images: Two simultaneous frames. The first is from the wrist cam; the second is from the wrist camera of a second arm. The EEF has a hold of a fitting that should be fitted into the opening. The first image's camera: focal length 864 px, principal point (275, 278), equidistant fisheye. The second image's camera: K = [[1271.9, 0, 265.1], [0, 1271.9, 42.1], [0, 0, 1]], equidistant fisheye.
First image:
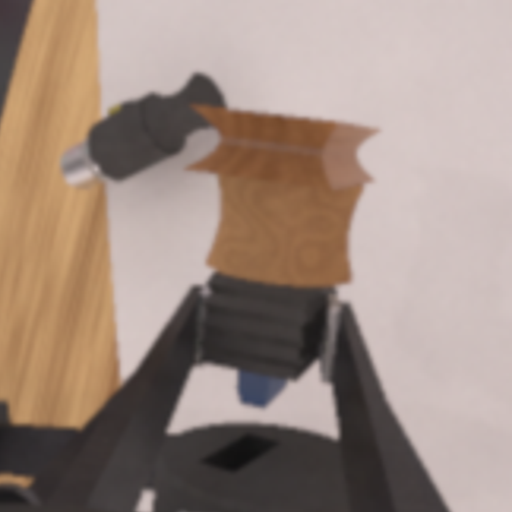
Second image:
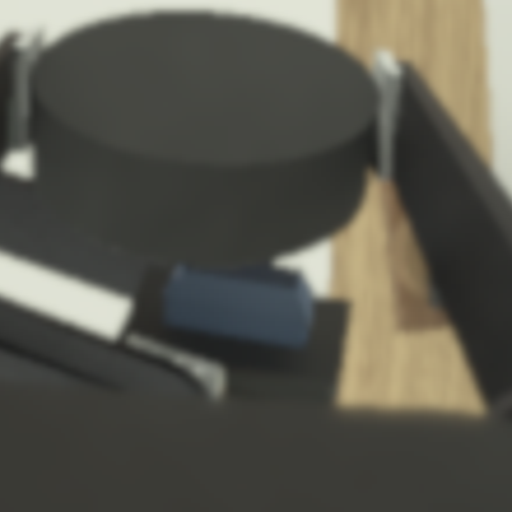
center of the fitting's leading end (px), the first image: (263, 396)
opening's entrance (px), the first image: (241, 451)
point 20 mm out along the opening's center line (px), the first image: (251, 362)
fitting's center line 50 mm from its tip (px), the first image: (291, 165)
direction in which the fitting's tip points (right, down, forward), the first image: [-0.12, 0.98, 0.18]
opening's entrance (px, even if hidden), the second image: (197, 202)
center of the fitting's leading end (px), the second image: (242, 269)
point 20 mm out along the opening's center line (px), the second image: (189, 317)
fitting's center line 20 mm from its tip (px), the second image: (232, 376)
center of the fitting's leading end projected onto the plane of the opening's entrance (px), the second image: (248, 204)
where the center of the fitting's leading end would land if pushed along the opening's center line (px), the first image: (258, 443)
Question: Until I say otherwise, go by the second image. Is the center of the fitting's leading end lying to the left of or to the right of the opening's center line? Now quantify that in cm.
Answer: right, 0.71 cm
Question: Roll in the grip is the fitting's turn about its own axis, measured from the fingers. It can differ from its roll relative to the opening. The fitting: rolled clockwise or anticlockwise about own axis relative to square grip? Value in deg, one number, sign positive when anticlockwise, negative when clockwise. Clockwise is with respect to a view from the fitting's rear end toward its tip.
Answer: -15
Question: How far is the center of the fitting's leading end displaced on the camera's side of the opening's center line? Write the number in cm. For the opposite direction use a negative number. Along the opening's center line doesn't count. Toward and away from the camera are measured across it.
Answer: -0.06
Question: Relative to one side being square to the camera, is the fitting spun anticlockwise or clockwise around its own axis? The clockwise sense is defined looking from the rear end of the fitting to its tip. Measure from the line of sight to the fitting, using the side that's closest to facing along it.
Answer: anticlockwise
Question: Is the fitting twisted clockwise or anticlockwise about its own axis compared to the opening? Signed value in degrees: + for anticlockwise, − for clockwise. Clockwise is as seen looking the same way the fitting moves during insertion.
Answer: 10
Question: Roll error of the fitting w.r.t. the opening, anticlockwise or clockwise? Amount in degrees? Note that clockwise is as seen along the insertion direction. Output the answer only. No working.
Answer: anticlockwise, 10°
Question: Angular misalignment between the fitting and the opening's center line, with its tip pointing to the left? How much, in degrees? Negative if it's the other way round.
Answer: 0
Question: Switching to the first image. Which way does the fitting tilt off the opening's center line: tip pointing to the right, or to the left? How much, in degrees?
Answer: 0°
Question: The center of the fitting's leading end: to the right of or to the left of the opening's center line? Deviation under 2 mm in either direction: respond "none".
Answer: right
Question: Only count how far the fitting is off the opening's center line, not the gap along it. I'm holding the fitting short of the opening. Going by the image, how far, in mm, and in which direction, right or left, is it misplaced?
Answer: 3.4 mm, right
